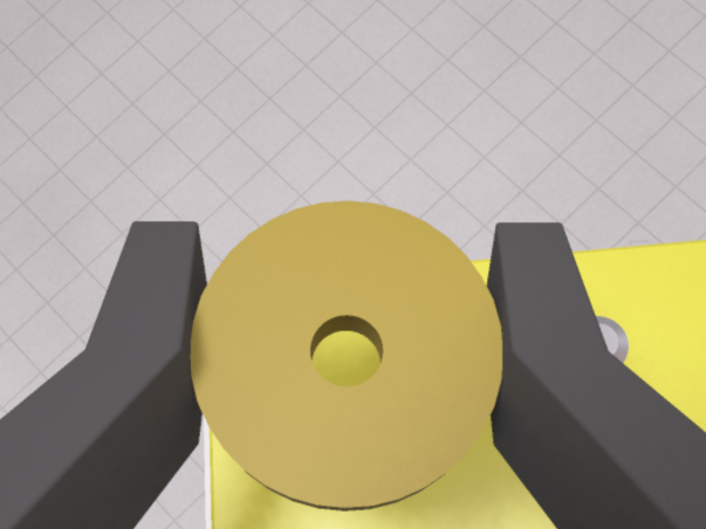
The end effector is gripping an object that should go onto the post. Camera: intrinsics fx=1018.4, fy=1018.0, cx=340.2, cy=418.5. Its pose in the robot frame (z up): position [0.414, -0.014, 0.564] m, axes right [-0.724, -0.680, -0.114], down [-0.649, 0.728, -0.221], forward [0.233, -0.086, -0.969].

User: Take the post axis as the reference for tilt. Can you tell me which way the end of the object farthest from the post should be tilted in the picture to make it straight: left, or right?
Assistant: Left

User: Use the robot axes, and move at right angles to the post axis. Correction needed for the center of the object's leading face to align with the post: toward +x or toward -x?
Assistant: -x

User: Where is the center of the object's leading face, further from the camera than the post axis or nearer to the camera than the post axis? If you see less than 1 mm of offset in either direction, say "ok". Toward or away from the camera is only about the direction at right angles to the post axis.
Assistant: nearer

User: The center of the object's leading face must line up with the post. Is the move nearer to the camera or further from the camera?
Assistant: further

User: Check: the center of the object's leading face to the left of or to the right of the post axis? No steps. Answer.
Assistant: left

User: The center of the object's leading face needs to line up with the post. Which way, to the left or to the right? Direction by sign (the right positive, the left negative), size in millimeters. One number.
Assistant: +24

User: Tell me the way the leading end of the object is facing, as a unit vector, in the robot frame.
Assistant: [0.14, 0.02, -0.99]

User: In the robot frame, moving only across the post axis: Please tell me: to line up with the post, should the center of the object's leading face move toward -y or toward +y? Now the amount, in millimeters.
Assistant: -y, 19 mm

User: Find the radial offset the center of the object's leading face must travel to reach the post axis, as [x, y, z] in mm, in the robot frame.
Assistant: [-16.1, -18.7, 0.0]

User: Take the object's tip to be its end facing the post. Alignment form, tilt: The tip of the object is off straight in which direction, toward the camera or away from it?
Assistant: The tip is off straight by 4.1° away from the camera.

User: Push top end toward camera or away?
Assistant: away

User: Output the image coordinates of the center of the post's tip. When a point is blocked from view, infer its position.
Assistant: (598, 341)

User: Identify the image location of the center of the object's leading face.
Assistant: (346, 364)

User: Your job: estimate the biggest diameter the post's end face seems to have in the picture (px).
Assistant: 40 px

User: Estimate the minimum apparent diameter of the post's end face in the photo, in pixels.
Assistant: 37 px

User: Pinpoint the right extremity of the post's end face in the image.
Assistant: (618, 342)

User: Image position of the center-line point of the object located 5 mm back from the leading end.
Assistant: (346, 353)

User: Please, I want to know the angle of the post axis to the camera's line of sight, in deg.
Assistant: 18.5 degrees

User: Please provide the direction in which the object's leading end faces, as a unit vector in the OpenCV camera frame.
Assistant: [0.00, 0.14, 0.99]

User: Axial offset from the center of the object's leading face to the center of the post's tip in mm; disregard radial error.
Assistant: 4 mm

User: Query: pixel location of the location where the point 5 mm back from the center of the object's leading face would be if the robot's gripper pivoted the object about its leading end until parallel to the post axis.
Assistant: (340, 349)

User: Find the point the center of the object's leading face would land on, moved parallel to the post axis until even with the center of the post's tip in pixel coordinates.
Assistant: (350, 374)
